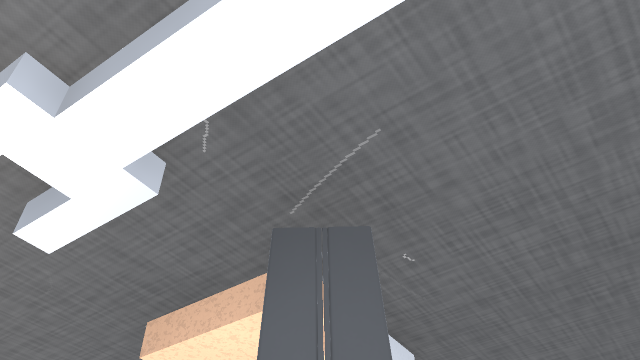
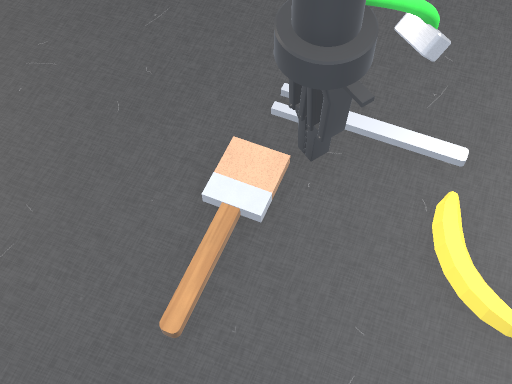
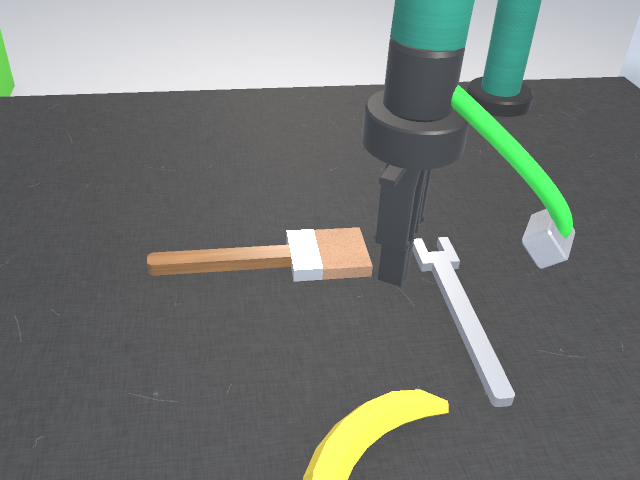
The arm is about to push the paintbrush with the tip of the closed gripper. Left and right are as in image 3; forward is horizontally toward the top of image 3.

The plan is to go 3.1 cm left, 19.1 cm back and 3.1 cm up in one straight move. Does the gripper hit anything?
No.
